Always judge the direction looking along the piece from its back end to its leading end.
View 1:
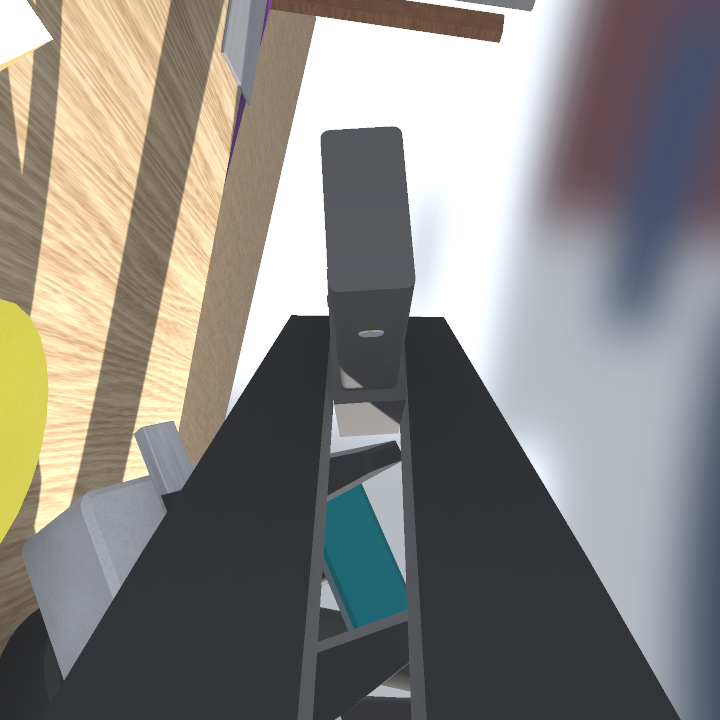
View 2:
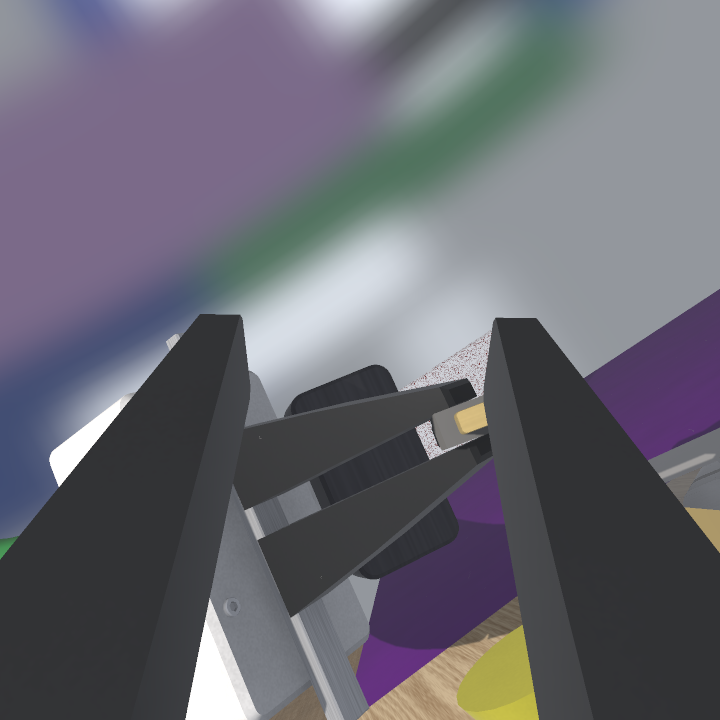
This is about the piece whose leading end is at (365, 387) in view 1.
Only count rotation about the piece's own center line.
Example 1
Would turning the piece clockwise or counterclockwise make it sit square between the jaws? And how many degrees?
clockwise, 4°
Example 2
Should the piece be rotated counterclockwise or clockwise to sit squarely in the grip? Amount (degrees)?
clockwise, 4°
